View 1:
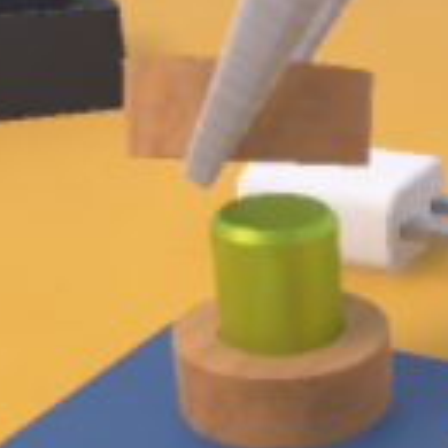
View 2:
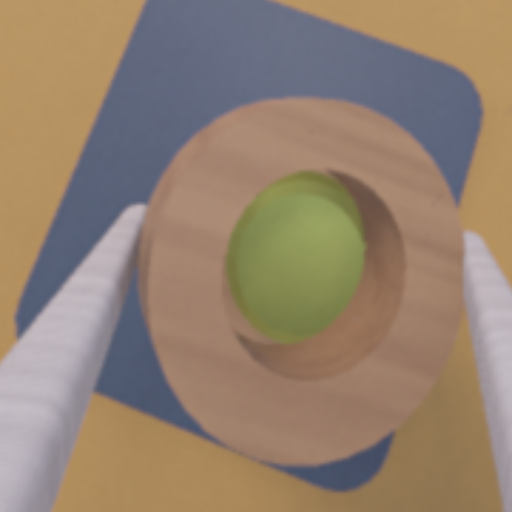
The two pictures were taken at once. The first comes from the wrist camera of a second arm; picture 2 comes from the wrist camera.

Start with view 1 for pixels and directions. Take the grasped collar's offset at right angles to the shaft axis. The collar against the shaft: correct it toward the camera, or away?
away
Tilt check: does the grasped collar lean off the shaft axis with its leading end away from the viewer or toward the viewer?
Toward
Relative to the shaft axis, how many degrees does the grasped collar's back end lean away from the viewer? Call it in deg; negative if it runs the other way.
16.5
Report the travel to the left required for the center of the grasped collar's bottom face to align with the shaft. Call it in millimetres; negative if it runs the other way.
-3.9
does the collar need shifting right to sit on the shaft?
yes
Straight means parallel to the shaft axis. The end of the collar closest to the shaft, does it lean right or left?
It leans left.
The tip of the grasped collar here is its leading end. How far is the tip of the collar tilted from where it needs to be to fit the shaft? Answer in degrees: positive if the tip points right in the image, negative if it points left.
-4.7°
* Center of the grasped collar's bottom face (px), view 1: (249, 161)
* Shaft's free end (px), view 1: (273, 210)
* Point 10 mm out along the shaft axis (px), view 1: (270, 159)
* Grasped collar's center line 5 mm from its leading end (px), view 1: (250, 133)
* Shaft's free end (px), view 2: (301, 263)
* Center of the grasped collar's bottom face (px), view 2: (285, 249)
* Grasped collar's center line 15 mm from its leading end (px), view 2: (314, 269)
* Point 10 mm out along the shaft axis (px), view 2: (300, 274)
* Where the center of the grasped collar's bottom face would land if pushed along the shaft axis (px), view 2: (287, 240)
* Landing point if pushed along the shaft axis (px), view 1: (254, 214)
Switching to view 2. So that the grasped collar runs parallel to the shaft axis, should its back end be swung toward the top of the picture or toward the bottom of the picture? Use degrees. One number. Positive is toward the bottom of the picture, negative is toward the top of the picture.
-1.5
